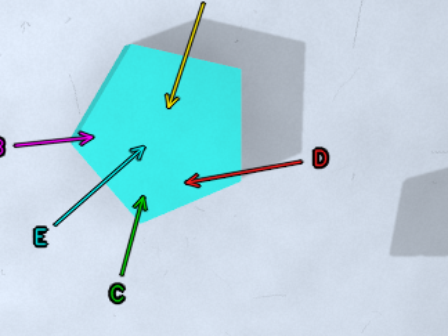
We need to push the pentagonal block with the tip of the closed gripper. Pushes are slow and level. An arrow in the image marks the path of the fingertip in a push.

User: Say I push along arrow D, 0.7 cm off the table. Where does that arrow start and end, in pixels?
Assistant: From (300, 161) to (187, 182)

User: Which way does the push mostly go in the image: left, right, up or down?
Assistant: left

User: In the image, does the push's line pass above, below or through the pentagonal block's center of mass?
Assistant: Below it

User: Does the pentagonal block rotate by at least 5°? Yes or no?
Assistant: Yes
